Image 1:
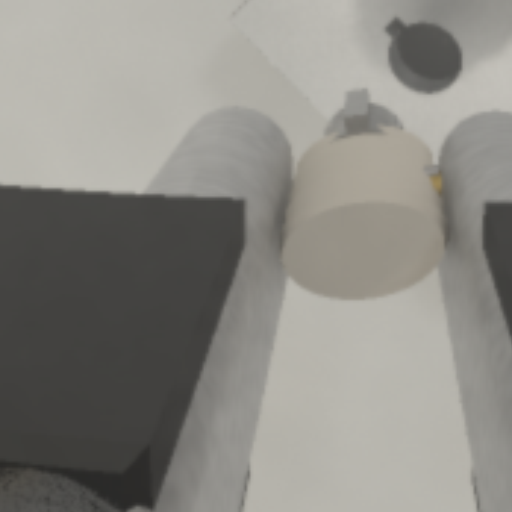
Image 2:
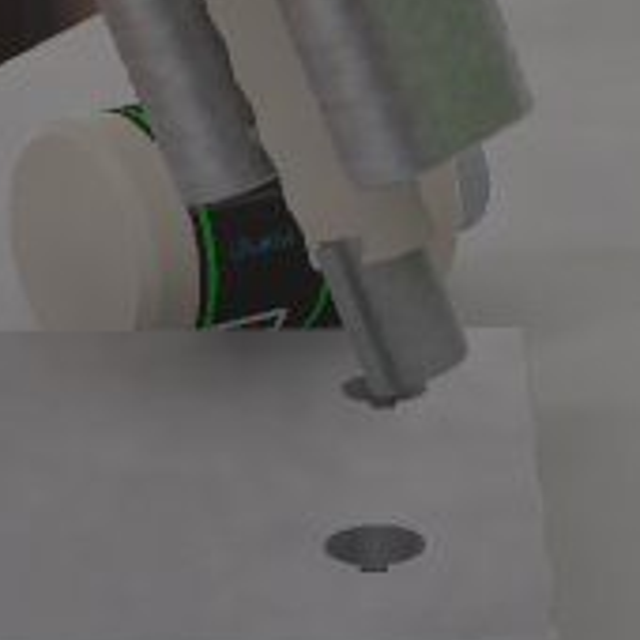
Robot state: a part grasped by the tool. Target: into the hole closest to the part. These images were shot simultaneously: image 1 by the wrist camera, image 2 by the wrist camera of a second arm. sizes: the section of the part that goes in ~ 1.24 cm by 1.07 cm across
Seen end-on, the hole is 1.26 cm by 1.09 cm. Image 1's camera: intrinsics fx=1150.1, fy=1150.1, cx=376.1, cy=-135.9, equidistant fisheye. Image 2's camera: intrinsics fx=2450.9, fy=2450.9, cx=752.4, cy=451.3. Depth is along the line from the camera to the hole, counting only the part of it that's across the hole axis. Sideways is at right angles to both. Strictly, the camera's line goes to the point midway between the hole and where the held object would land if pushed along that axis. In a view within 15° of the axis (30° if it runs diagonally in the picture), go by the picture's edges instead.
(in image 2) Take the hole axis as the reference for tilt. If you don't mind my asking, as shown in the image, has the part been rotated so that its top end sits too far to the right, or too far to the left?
Its top end sits 20° too far to the left.
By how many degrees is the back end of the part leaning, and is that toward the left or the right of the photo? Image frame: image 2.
20°, toward the left.
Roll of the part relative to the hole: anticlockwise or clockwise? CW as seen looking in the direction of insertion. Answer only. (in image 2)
clockwise
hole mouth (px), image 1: (425, 58)
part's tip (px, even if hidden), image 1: (364, 141)
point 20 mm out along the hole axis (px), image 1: (390, 114)
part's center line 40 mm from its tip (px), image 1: (363, 234)
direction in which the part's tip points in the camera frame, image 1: [-0.01, 0.02, 1.00]
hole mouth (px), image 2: (375, 545)
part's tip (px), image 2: (422, 367)
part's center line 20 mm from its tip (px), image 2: (353, 193)
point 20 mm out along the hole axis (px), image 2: (370, 371)
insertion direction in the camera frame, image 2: [-0.03, 0.93, 0.37]
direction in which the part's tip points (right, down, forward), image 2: [0.31, 0.88, 0.36]
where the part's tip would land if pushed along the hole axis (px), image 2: (425, 542)
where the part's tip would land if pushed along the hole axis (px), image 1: (401, 83)
